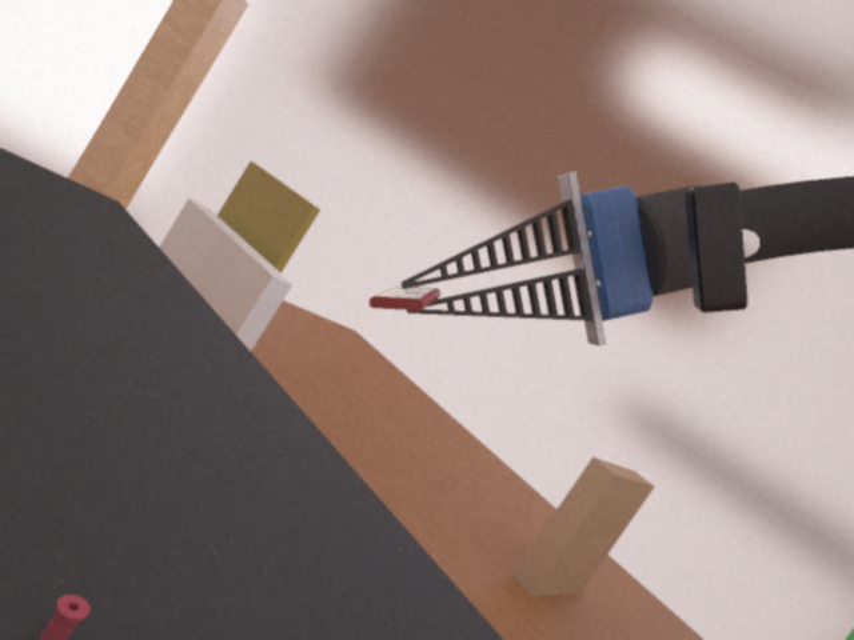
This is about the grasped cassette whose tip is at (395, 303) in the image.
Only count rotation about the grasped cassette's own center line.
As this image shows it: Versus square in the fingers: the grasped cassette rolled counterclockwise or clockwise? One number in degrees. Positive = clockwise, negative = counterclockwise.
+14
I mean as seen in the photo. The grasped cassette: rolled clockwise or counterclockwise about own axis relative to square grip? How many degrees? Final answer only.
clockwise, 14°
